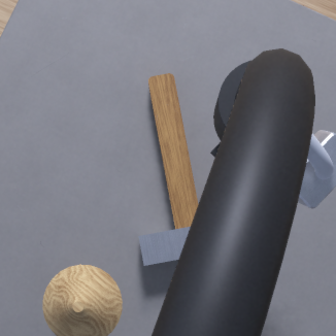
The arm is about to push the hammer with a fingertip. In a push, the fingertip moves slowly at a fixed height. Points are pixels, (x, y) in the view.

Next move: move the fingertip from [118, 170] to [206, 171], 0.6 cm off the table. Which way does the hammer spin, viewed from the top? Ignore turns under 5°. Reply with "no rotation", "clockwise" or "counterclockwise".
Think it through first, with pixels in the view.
In the view, it goes mostly right.
The center of mass is at [186, 235].
The push's line passes above the center of mass.
Pushing right, above the center of mass, turns it clockwise.
Answer: clockwise
